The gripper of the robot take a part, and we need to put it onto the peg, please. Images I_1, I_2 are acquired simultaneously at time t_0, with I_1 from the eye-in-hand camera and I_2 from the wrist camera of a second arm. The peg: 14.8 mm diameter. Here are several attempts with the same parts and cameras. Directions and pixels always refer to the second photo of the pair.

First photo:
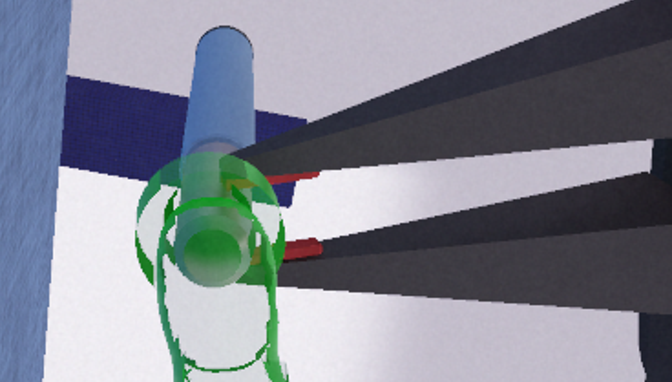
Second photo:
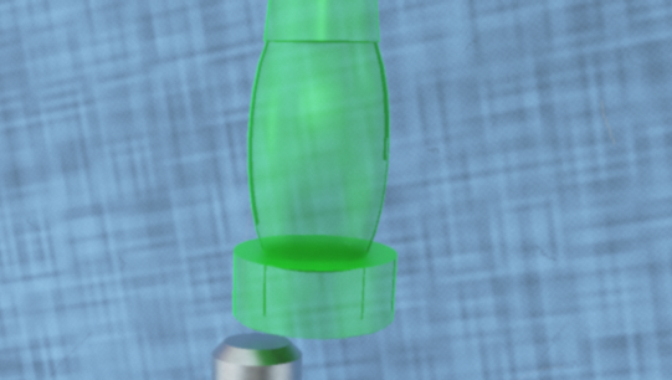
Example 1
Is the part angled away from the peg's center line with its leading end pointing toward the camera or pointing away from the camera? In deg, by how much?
away, 4°

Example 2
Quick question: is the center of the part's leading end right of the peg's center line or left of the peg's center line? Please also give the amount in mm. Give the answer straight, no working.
right, 8.9 mm

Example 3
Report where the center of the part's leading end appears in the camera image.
(312, 314)

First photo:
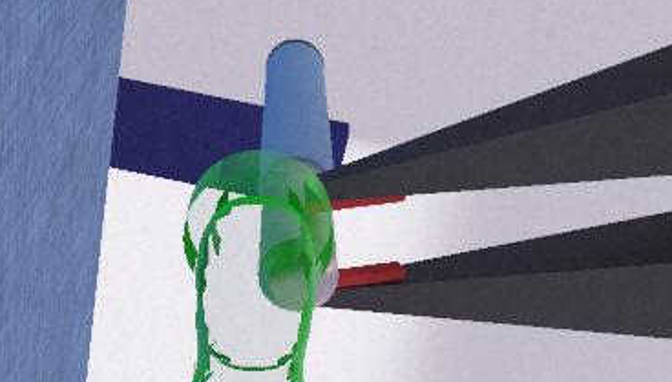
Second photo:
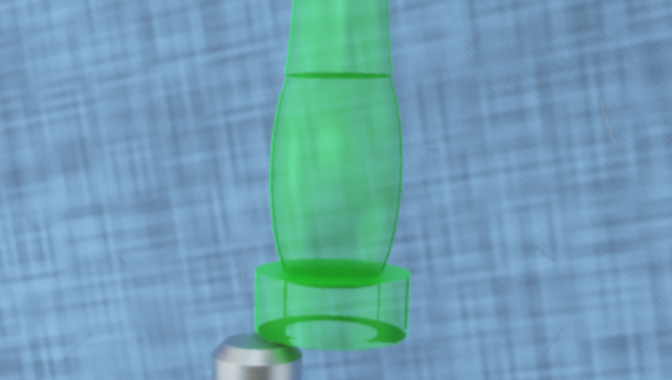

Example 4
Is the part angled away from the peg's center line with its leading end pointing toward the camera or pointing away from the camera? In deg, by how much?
0°

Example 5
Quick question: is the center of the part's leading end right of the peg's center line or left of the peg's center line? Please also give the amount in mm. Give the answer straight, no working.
right, 12.1 mm

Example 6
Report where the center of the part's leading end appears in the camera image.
(330, 331)

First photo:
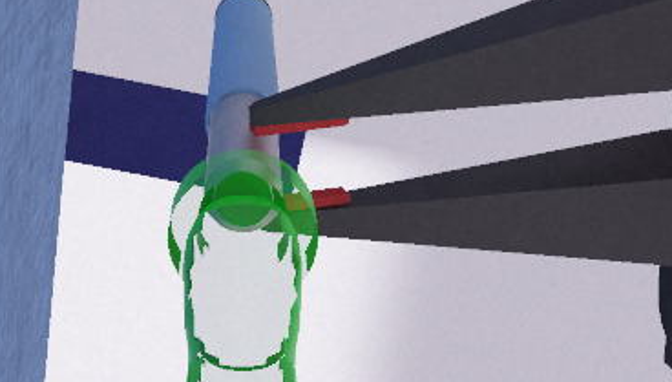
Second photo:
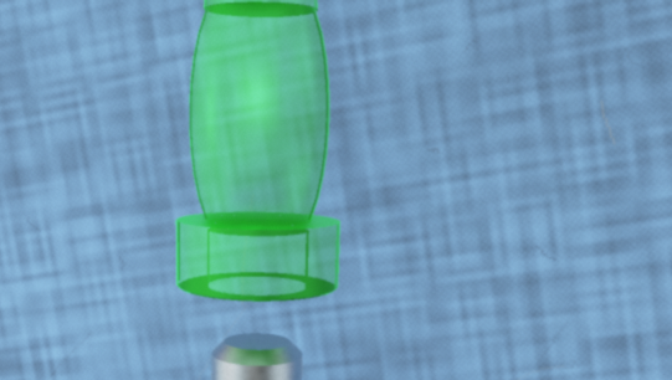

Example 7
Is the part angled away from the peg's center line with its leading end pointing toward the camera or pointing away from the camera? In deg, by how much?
0°

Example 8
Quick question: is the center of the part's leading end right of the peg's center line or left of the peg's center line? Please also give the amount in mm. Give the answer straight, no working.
left, 0.1 mm

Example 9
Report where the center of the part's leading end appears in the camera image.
(257, 285)

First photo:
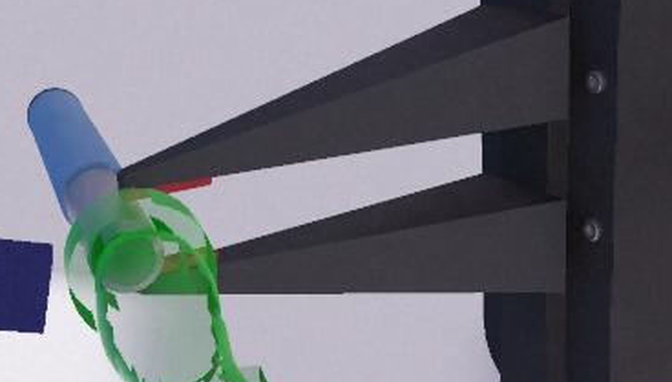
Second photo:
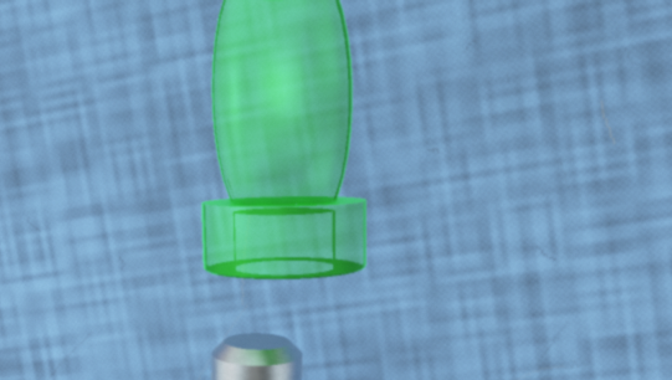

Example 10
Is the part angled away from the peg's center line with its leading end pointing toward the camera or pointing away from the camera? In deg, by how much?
toward, 1°

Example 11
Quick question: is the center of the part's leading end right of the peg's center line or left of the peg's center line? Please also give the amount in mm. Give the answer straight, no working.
right, 4.2 mm

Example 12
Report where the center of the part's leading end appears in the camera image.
(284, 267)
